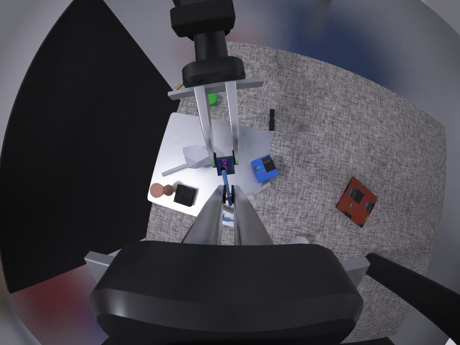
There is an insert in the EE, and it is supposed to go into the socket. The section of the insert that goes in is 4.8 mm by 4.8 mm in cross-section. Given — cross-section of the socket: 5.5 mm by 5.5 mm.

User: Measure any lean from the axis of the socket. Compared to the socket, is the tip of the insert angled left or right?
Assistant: Left.
